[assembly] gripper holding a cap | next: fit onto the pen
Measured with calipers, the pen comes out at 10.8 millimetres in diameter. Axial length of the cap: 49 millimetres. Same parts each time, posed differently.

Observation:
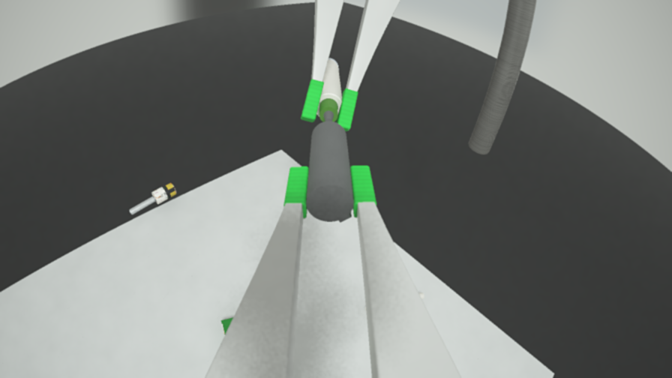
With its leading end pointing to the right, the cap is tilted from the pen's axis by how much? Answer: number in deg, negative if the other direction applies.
0.0
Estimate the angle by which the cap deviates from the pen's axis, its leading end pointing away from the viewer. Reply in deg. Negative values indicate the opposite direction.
0.0
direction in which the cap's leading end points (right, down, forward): [-0.01, -0.60, 0.80]
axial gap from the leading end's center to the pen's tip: 17 mm

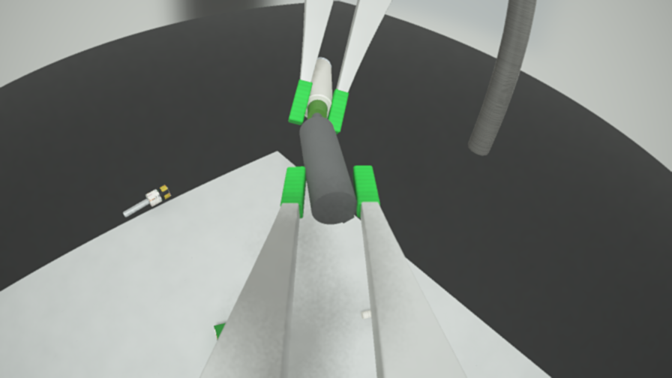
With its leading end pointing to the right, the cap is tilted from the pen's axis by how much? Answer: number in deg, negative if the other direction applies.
-8.8
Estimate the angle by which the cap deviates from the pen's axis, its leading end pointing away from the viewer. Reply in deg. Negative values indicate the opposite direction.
-5.5
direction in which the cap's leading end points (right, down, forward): [-0.15, -0.67, 0.73]
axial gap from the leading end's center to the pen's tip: 9 mm

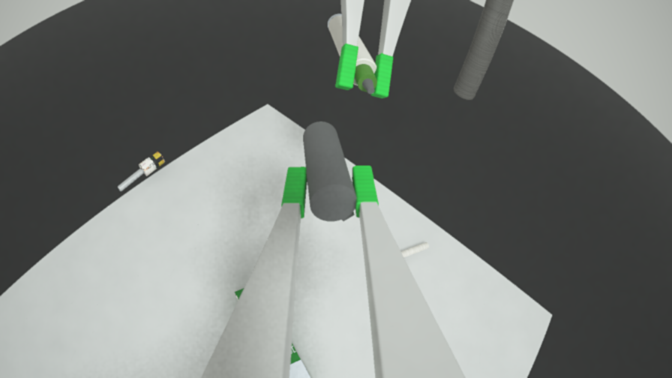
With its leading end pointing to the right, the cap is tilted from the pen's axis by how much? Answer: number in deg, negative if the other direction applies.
-2.7
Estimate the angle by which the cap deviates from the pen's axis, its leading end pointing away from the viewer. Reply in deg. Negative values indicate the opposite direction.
10.1
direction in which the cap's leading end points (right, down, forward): [-0.11, -0.59, 0.80]
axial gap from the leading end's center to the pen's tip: 13 mm

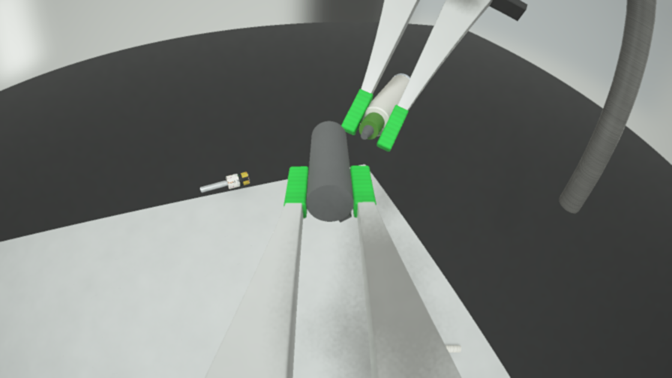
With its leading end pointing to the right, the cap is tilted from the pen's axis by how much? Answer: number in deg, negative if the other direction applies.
-21.6
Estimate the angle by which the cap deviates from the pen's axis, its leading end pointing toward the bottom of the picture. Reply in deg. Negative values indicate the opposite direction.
-3.1
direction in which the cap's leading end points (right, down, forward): [-0.01, -0.60, 0.80]
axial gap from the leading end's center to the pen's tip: 5 mm

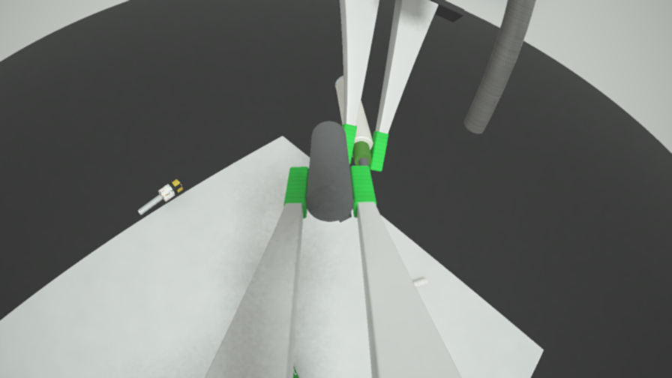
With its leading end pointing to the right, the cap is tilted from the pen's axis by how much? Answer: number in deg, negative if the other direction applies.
1.5
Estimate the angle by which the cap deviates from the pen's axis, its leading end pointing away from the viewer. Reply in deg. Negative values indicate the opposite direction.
7.9
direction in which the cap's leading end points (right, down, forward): [-0.01, -0.60, 0.80]
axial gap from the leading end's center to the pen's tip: 8 mm
